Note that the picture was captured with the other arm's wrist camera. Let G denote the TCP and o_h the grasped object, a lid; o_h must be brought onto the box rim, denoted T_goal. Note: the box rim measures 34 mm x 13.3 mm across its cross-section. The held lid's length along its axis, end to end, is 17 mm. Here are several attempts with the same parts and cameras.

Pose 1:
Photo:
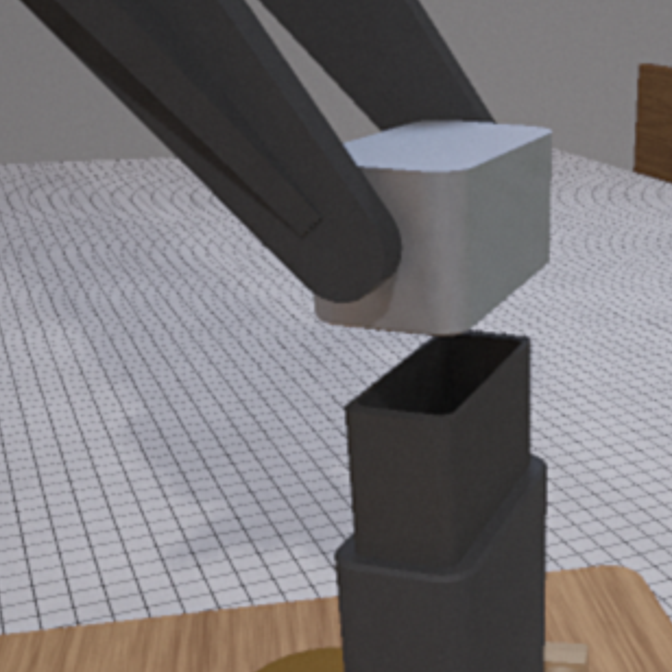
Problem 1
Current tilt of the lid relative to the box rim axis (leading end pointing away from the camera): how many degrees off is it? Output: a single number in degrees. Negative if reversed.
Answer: 0

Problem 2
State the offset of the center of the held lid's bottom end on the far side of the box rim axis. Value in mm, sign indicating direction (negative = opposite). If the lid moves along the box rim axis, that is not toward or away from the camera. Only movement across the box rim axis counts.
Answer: 0.0

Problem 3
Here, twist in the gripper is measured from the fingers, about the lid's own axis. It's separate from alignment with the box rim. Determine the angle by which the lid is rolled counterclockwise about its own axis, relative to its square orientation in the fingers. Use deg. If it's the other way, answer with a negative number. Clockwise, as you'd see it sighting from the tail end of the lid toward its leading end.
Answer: 0

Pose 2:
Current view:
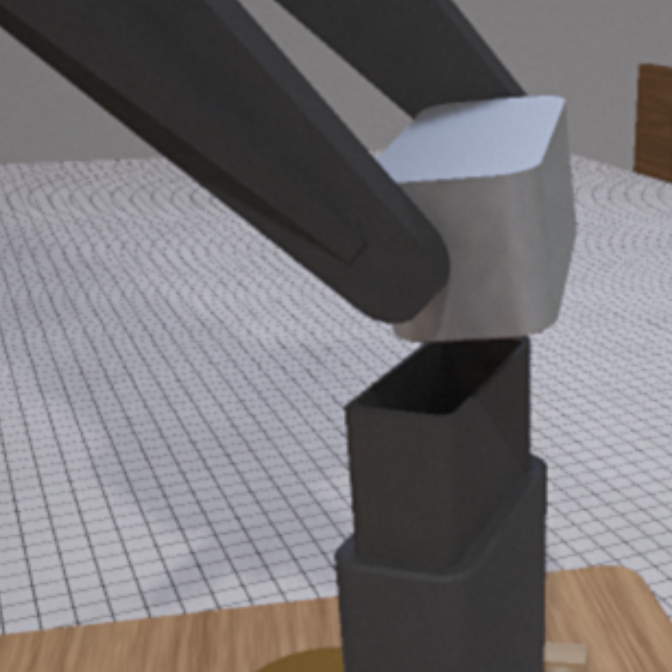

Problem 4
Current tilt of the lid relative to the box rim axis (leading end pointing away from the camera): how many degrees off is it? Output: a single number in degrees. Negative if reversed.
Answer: +4

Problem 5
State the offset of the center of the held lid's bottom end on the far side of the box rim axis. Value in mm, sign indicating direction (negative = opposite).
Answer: -1.9

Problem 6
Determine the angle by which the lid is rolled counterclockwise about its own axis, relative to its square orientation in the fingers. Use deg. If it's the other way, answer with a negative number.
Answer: +10
